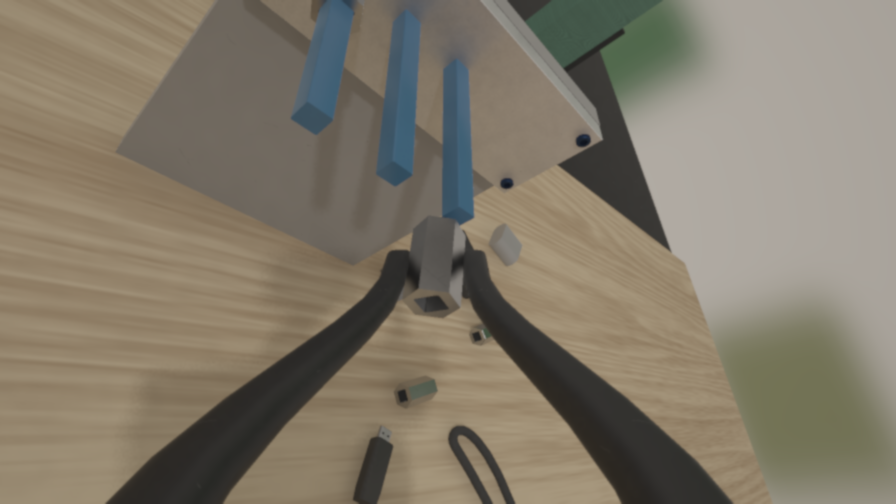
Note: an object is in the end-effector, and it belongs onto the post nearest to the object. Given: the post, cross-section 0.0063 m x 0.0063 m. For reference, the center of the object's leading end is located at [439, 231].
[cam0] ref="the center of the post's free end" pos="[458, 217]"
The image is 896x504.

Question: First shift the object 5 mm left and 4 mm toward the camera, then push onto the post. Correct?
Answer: Not yet. That move goes the wrong way. Swing the object's tail end 4° right and 4° away from the camera, pivoting on its leading end. Roll it 20° counterclockwise, as seen from its tail end. Move the object 5 mm right and 4 mm toward the camera. Then push it straight on.
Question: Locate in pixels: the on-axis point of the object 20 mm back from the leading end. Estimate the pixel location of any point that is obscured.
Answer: [432, 294]
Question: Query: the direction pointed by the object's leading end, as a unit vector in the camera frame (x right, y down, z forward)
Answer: [0.07, -0.79, 0.60]
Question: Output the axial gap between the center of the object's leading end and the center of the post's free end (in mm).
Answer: 1 mm
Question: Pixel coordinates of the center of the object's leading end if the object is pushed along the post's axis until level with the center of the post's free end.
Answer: [439, 227]
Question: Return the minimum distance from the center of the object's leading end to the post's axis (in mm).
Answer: 7 mm
